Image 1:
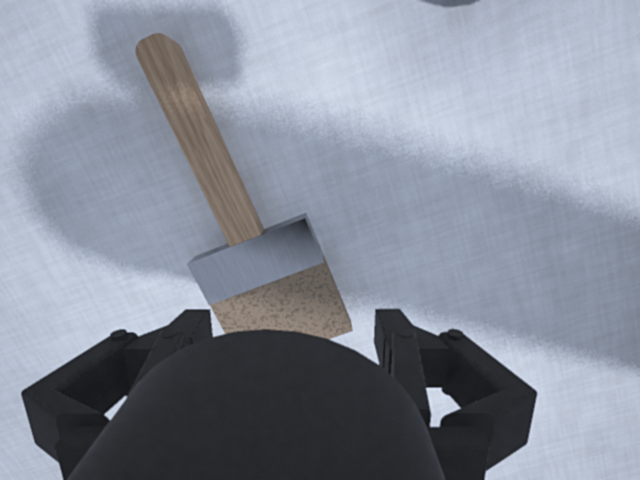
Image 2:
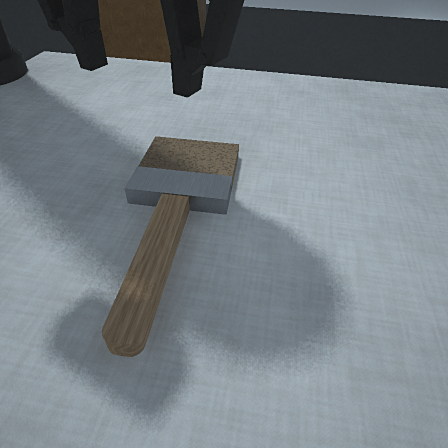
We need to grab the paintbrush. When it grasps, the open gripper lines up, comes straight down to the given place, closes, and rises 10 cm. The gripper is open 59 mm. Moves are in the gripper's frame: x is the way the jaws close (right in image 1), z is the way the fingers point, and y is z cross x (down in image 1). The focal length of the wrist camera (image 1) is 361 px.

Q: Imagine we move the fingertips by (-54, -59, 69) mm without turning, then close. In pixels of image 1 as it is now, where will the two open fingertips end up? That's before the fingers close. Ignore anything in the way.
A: (135, 151) and (252, 151)

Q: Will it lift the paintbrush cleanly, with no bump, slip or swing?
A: Yes
